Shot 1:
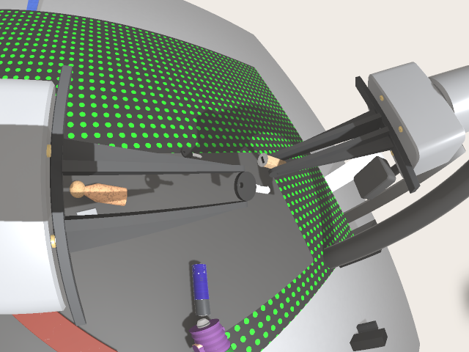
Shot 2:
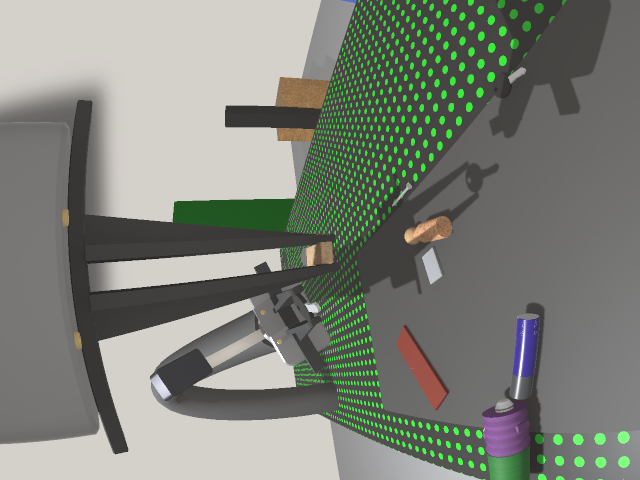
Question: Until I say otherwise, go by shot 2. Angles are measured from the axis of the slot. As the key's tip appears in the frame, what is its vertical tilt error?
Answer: Tip tilted up
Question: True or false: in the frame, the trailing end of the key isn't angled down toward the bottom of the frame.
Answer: False
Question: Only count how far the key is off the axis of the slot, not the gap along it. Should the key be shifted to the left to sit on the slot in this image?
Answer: Yes
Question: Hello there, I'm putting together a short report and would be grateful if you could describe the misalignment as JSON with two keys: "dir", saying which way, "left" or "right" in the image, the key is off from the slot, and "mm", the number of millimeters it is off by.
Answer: {"dir": "right", "mm": 4}
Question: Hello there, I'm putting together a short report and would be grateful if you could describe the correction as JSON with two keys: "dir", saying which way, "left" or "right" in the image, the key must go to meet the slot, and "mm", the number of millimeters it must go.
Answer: {"dir": "left", "mm": 4}
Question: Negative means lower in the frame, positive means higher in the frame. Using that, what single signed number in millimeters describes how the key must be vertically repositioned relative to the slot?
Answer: +28 mm
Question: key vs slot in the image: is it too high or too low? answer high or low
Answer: low
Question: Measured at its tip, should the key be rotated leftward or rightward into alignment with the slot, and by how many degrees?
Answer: Leftward, 6°
